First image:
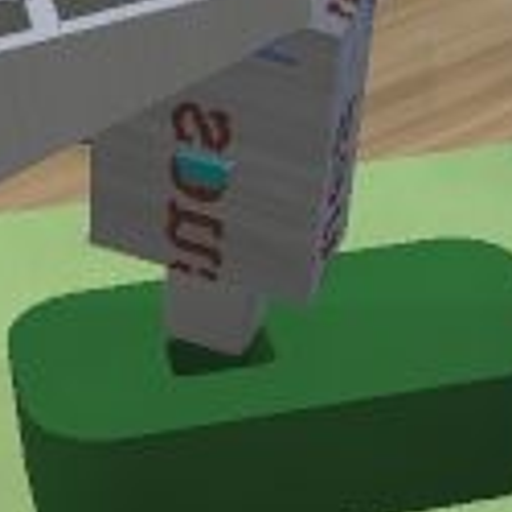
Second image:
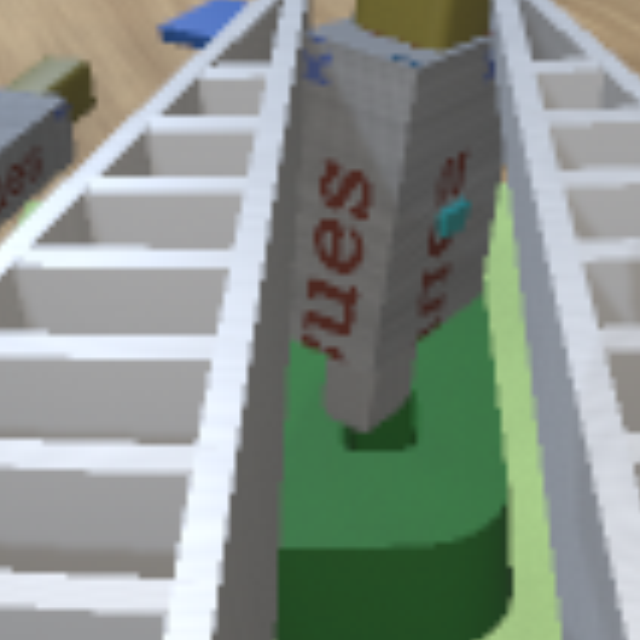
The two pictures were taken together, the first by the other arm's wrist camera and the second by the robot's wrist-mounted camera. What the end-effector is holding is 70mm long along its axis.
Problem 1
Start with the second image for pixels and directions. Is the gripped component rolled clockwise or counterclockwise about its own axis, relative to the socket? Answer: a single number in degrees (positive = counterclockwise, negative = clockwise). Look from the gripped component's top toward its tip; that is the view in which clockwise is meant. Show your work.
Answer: Across its tip, its midline runs from x=345, y=402 to x=384, y=419
Matched to the socket, that would run from x=341, y=408 to x=388, y=413
So it's rolled about 31° clockwise
So: -31

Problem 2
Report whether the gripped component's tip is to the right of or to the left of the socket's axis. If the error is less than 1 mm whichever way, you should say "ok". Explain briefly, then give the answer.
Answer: Tip at x=364, y=410, socket at x=380, y=418
Gap along the axis ≈ 1.4 mm
Pushed straight in, it lands at x=365, y=419
Its miss has a component of 14.9 px left
Scale that way ≈ 8.1 px/mm
Offset = 14.9 / 8.1 = 1.8 mm
So: left

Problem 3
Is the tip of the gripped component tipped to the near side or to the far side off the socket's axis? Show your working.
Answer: If it were straight, the gripped component would be seen about 53° from end-on
It's seen about 58° from end-on
Its top leans 58 - 53 = 5° to the far side, so its tip points to the near side
So: near side
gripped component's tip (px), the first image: x=212, y=330
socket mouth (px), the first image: x=217, y=348
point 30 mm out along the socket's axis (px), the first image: x=200, y=114
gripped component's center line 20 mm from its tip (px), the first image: x=222, y=196
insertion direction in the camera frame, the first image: [0.00, 0.76, 0.65]
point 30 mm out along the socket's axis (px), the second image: x=362, y=207
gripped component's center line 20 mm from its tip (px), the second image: x=385, y=267
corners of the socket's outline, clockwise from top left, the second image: x=347, y=391, x=413, y=388, x=415, y=446, x=345, y=449
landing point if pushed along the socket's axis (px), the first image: x=213, y=340
